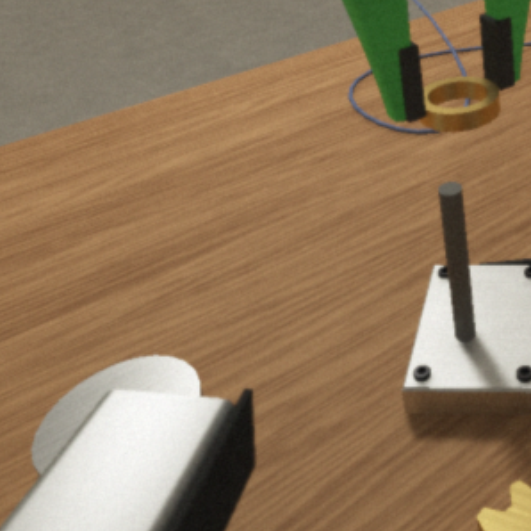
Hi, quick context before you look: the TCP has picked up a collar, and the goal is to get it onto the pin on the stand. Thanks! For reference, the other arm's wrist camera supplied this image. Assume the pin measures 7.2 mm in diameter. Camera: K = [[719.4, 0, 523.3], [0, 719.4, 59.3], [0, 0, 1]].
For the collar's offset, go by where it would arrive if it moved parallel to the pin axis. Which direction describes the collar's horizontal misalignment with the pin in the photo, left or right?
Right
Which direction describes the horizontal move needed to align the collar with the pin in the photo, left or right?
Left
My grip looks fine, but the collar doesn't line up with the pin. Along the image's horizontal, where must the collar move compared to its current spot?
To the left of it.
